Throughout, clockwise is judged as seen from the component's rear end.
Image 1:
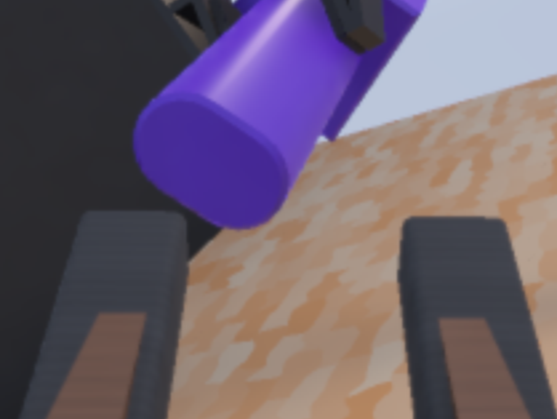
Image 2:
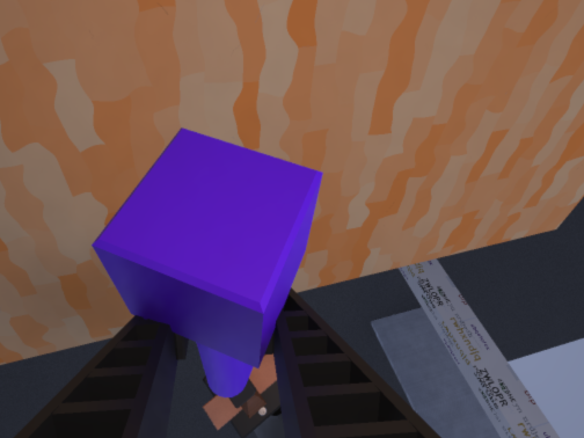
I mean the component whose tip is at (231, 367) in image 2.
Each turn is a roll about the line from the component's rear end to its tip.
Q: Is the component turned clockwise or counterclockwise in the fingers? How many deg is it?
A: Clockwise, 26.1°
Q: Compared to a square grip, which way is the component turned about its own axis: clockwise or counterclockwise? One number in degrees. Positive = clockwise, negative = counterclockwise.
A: 26.1
